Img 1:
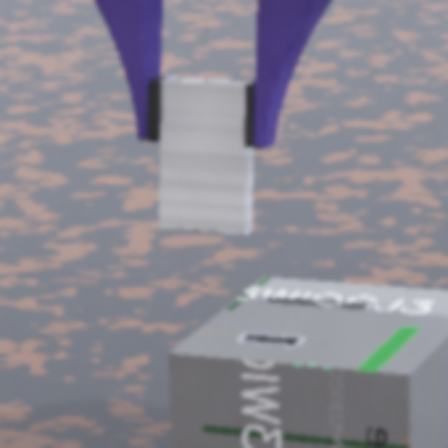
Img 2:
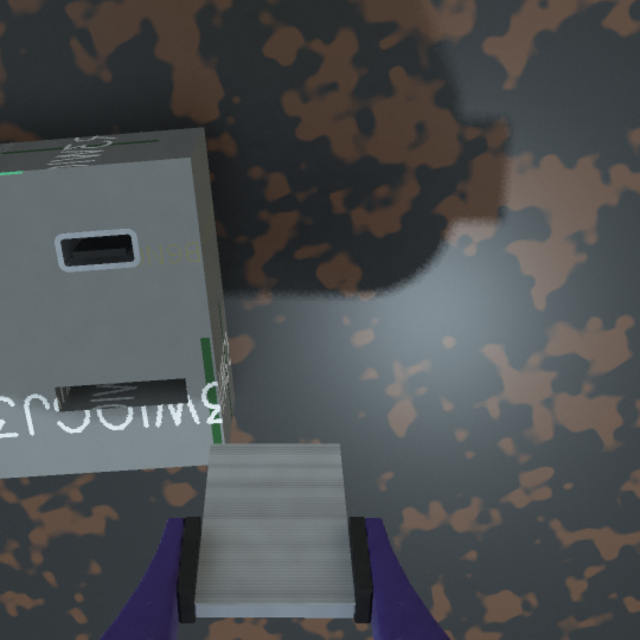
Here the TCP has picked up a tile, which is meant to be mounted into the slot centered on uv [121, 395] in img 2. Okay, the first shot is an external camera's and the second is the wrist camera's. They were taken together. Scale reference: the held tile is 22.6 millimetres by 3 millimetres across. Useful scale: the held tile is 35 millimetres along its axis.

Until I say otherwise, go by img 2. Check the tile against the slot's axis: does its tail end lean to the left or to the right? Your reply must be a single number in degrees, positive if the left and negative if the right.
-2
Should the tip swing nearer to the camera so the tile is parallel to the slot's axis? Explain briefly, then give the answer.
Tip at [275, 449]
30 mm back along its center line: [274, 582]
If it were straight, that would be at [272, 560]
The difference has a component of 22.7 px further from the camera
At about 5.64 px/mm, that's 22.7 / 5.64 = 4.0 mm
Its tail end leans asin(4.0 / 30) = 8° that way, so its tip points nearer to the camera
Final answer: No
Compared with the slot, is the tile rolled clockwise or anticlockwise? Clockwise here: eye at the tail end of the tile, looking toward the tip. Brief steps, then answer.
Across its tip, its midline runs from [210, 449] to [339, 449]
Matched to the slot, that would run from [211, 454] to [339, 445]
So it's rolled about 5° clockwise
Final answer: Clockwise
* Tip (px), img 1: [204, 230]
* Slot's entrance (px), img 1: [314, 302]
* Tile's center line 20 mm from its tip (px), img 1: [206, 145]
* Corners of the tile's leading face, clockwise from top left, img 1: [159, 227], [164, 225], [250, 232], [245, 234]
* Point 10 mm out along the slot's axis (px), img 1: [313, 261]
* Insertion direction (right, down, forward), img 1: [0.08, 0.94, 0.34]
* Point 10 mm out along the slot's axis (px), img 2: [112, 421]
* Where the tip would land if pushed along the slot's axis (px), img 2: [276, 410]
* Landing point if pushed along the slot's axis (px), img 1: [206, 287]
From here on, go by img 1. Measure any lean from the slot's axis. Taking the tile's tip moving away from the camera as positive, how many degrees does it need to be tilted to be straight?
8°
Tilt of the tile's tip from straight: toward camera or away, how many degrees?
Toward, 8°
